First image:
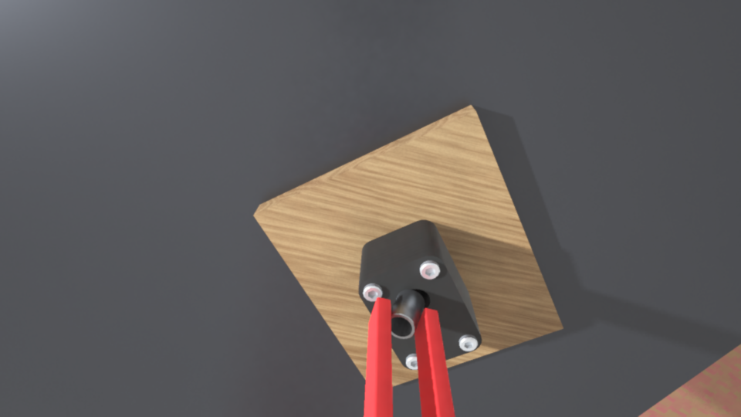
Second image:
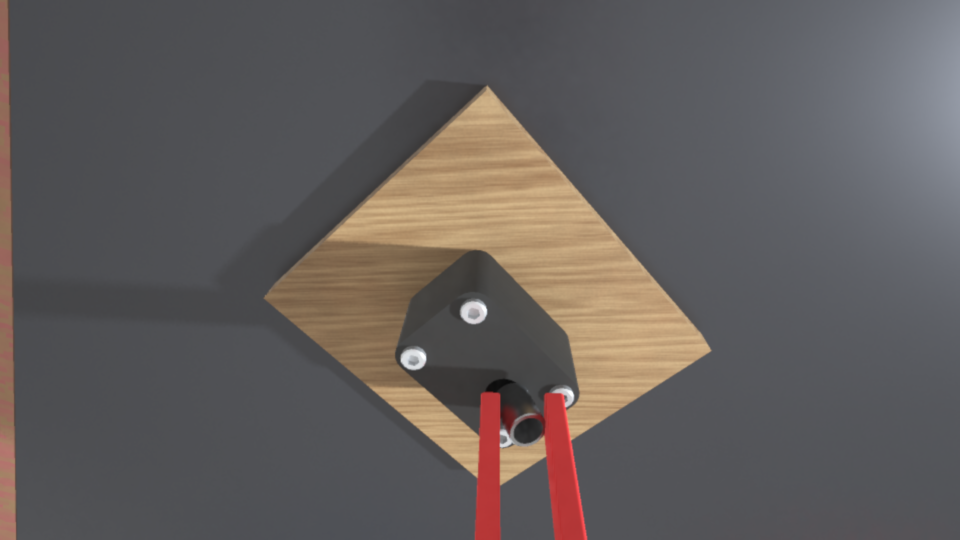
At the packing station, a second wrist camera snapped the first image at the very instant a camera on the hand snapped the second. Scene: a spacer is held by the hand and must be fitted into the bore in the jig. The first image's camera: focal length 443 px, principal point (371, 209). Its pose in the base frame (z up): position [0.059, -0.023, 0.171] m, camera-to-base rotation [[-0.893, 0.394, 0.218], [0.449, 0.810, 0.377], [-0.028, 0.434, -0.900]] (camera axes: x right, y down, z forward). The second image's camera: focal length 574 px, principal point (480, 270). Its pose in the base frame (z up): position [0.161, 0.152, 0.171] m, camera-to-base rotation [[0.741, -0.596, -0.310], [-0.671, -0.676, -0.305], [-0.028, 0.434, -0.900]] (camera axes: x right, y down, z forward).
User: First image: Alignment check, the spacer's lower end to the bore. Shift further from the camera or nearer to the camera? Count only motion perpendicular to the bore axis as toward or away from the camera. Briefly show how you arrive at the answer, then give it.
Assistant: The first image: leading end at (410, 301), bore at (415, 301)
The second image: leading end at (511, 399), bore at (503, 394)
Let g be the gap along the axis, d the offset away from the first image's camera, and s the offset to the right in the first image
s ≈ -1.8 mm
In the first image it looks 0.1 mm out along the axis: 0.61 g + 0.79 d + 0.01 s = 0.1
In the second image it looks 1.4 mm out along the axis: 0.61 g - 0.74 d + 0.28 s = 1.4
Solving: g = 1.7 mm, d = -1.2 mm
Answer: Further

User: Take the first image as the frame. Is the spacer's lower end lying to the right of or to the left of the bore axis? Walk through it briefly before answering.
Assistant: Leading end at (410, 301), bore at (415, 301)
Gap along the axis ≈ 1.6 mm
Pushed straight in, it lands at (410, 298)
Its miss has a component of 5.0 px to the left
Scale that way ≈ 2.72 px/mm
Offset = 5.0 / 2.72 = 1.8 mm
Answer: Left

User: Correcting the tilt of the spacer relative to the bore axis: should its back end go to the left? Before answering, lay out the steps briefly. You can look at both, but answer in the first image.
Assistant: Leading end at (410, 301)
10 mm back along its center line: (403, 318)
If it were straight, that would be at (412, 319)
The difference has a component of 8.2 px to the left
At about 2.91 px/mm, that's 8.2 / 2.91 = 2.8 mm
Its back end leans asin(2.8 / 10) = 16° that way, so its leading end points to the right
Answer: No

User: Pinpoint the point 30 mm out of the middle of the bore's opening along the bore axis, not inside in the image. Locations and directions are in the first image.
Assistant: (421, 361)

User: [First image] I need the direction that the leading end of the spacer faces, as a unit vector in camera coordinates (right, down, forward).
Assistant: [0.31, -0.39, 0.86]

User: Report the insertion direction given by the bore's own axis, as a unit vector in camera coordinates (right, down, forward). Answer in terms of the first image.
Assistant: [0.03, -0.43, 0.90]

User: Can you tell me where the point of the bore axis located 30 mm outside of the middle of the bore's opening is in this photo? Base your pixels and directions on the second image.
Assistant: (504, 472)

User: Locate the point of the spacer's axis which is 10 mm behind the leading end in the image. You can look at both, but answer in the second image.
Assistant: (522, 420)

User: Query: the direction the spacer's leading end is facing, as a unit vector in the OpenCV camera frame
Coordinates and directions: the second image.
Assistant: [-0.25, -0.37, 0.89]

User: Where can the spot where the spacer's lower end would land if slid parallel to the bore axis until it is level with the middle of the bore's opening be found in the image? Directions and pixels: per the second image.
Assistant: (511, 395)

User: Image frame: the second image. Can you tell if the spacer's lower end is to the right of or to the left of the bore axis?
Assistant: Right

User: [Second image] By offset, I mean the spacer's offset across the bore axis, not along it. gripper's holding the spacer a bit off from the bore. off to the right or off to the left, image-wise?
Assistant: to the right
